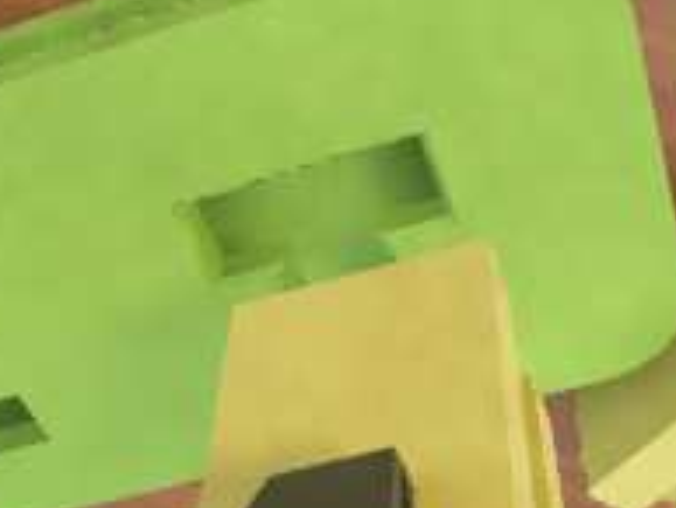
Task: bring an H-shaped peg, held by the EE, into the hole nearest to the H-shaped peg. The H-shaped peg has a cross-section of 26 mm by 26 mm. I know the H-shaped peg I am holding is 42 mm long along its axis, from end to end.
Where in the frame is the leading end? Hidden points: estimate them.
[399, 363]
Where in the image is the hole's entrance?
[341, 275]
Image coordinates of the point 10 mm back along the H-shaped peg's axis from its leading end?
[399, 429]
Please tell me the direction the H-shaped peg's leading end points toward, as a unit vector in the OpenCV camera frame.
[0.00, -0.66, 0.75]
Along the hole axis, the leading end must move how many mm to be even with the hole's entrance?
20.5 mm
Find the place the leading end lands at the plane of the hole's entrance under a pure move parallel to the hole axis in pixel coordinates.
[399, 251]
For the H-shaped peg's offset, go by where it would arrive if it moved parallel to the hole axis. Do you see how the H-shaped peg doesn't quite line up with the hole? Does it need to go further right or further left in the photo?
It needs to go further left.
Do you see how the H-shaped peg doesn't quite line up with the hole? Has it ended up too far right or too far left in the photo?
It's ended up too far right.
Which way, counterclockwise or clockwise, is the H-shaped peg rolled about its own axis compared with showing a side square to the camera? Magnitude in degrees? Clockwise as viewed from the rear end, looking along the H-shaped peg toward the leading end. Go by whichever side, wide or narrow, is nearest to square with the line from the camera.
18° counterclockwise
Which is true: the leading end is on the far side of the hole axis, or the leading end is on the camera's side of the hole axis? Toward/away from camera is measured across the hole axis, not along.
Camera's side
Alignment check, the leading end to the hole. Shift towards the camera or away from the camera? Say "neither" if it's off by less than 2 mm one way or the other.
Away
